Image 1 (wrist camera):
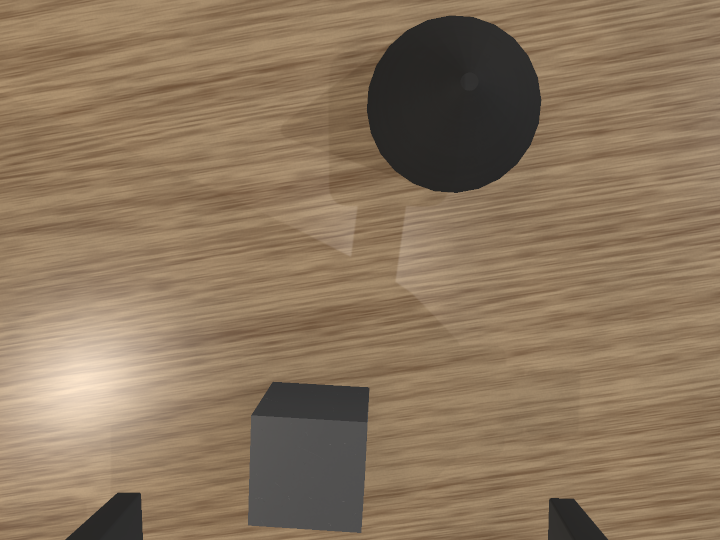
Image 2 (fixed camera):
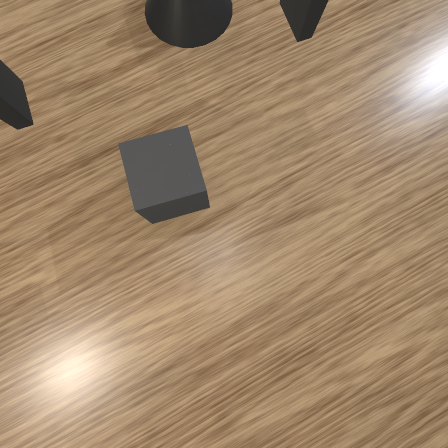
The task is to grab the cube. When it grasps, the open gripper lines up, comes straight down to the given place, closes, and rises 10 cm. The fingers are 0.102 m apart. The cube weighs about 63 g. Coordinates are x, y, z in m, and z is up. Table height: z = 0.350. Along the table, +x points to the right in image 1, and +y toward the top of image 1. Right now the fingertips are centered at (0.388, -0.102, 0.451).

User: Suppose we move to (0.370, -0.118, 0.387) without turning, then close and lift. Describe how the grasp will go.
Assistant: It's held firmly, and lifts cleanly.

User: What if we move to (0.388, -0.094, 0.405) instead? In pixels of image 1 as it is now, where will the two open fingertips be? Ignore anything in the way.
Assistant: (198, 432) and (508, 435)

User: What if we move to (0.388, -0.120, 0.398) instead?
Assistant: (207, 494) and (502, 498)

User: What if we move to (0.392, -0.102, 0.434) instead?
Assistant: (180, 495) and (544, 500)

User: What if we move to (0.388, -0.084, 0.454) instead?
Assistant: (135, 466) and (553, 471)

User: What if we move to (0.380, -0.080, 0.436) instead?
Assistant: (134, 423) and (505, 426)

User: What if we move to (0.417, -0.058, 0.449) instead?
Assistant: (252, 359) and (669, 361)
